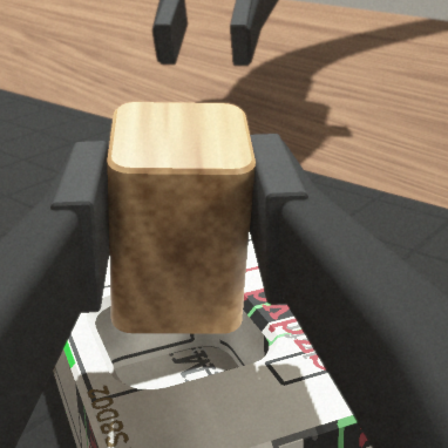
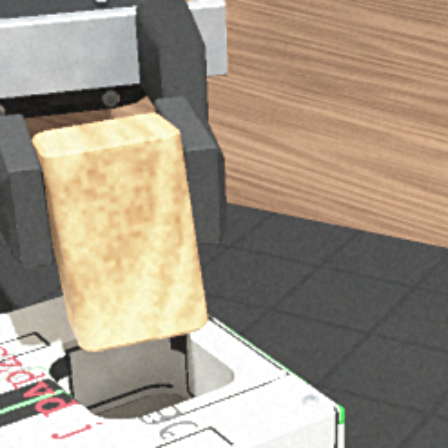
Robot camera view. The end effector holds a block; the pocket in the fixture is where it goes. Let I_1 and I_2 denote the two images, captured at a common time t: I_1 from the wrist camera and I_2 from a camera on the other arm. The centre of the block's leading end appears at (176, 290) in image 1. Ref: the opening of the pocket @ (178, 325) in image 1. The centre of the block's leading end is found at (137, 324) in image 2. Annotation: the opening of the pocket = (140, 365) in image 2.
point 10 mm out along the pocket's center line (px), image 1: (177, 288)
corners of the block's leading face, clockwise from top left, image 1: (120, 252), (229, 252), (239, 333), (113, 333)
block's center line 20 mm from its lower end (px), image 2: (122, 239)
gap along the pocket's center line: 10.3 mm
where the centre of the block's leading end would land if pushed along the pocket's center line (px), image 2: (140, 362)
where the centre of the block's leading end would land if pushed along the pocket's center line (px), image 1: (177, 327)
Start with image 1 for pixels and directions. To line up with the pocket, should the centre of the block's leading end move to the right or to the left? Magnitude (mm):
0.3 mm right
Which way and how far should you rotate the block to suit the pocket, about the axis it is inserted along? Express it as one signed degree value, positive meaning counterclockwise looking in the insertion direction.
+19°
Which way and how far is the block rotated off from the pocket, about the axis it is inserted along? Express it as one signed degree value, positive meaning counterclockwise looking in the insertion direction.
-19°
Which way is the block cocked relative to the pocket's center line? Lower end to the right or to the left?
left
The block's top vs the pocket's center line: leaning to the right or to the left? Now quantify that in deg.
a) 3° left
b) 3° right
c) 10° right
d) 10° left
b
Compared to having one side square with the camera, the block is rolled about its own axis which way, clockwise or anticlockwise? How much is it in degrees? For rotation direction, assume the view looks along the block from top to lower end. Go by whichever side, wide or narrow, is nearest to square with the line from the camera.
2° anticlockwise
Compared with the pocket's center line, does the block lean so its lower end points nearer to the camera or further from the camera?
further
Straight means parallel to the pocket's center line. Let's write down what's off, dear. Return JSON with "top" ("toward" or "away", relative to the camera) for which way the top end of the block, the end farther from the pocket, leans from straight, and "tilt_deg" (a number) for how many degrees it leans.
{"top": "toward", "tilt_deg": 11}
